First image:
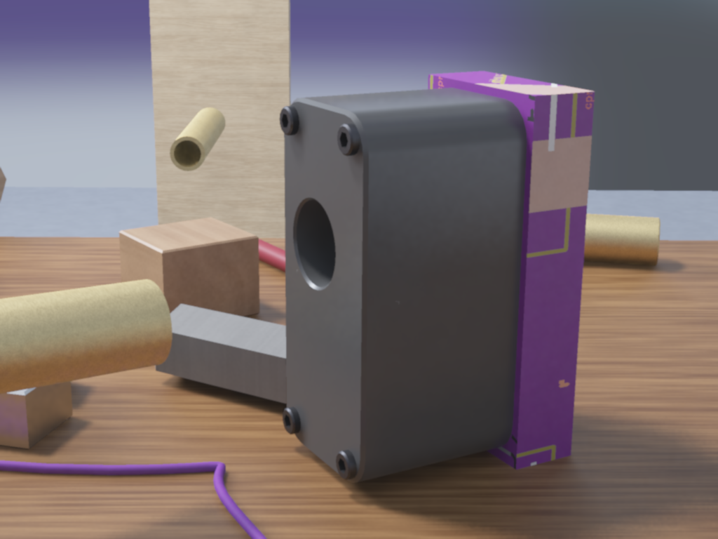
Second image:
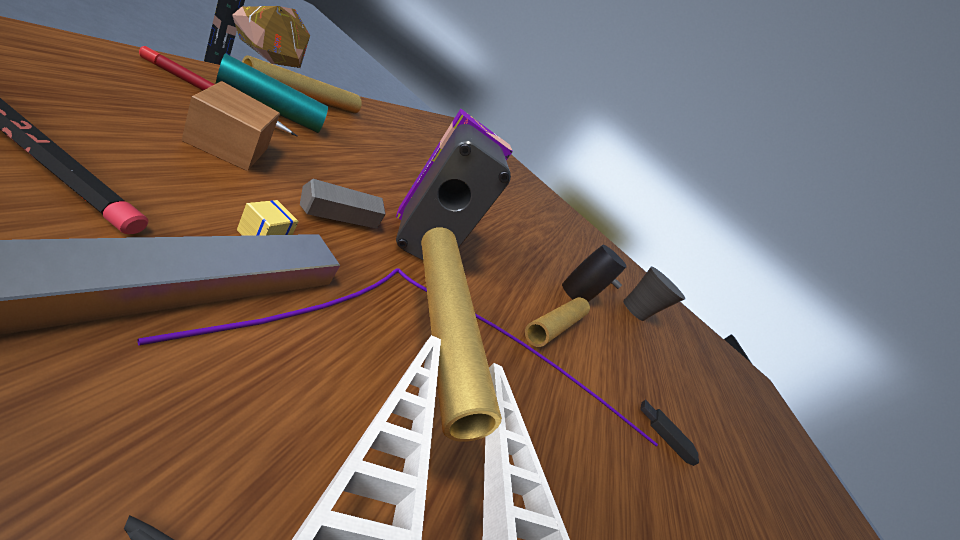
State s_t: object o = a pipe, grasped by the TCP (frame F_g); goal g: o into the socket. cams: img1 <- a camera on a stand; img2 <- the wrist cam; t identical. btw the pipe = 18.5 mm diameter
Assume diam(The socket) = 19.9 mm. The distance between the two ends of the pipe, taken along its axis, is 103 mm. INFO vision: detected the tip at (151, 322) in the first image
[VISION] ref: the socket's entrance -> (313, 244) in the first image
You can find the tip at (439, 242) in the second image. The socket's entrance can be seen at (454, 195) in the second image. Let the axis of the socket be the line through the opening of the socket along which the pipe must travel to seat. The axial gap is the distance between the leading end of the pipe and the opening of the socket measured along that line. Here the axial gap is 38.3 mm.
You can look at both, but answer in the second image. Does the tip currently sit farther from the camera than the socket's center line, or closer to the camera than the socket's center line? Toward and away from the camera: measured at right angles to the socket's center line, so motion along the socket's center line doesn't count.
farther
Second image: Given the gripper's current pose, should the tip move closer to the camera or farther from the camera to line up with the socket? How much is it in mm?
11 mm closer
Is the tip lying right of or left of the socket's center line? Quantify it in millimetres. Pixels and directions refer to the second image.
7 mm left
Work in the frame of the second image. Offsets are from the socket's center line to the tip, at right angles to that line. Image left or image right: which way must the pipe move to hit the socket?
Image right
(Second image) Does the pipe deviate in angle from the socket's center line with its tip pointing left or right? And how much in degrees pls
8 degrees left
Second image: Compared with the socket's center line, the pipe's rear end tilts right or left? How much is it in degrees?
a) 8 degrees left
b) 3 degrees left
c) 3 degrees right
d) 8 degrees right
d
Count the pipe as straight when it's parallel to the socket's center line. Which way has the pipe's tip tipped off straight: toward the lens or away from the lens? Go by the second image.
Toward the lens, by 2°.
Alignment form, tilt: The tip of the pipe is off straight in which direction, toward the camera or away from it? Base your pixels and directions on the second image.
The tip is off straight by 2° toward the camera.
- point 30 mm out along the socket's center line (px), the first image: (188, 260)
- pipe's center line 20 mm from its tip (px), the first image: (62, 336)
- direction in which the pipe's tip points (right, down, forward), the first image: [0.80, -0.12, 0.59]
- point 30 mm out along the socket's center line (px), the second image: (454, 218)
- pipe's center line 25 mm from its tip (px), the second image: (444, 270)
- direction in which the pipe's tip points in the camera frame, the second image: [-0.19, -0.60, 0.77]
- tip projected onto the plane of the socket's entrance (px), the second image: (441, 210)
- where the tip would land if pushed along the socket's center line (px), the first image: (311, 297)
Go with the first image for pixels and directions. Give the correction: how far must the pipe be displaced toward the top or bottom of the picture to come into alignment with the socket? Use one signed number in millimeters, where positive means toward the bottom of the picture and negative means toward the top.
-12 mm
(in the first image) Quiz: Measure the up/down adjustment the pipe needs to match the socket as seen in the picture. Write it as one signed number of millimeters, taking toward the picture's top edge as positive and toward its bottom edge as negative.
+12 mm
